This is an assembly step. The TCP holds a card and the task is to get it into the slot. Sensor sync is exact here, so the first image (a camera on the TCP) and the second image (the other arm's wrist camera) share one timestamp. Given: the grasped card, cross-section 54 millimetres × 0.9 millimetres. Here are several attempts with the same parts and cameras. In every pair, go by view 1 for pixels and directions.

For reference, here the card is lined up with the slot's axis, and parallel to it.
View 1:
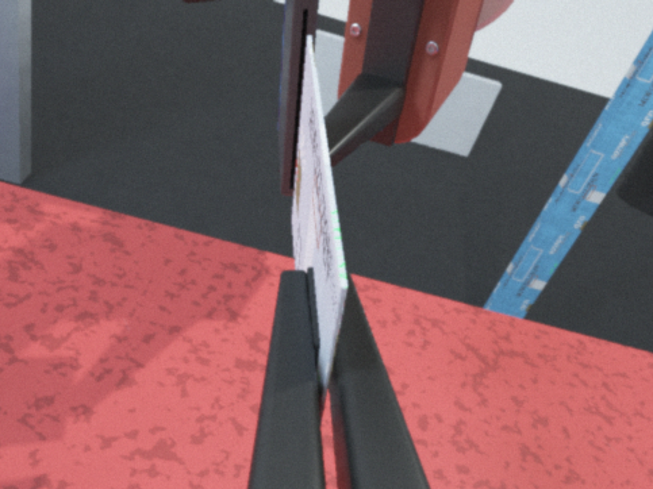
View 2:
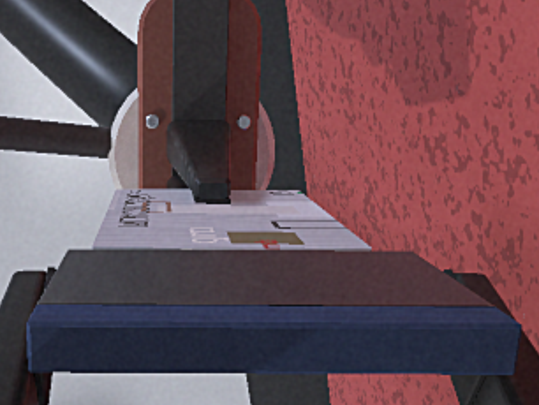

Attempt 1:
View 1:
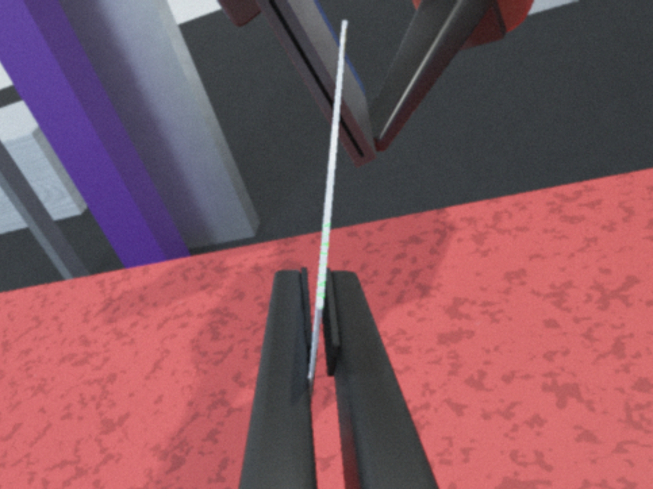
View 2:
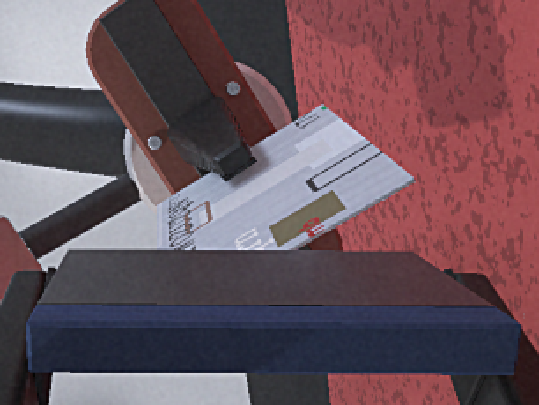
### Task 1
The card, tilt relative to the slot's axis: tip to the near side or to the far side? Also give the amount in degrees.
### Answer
2.5° to the near side
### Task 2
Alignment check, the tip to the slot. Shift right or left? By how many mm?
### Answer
3 mm left
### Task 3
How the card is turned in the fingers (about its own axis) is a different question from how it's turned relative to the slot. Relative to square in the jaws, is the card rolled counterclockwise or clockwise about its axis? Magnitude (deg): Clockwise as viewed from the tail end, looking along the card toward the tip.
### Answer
2.3° counterclockwise
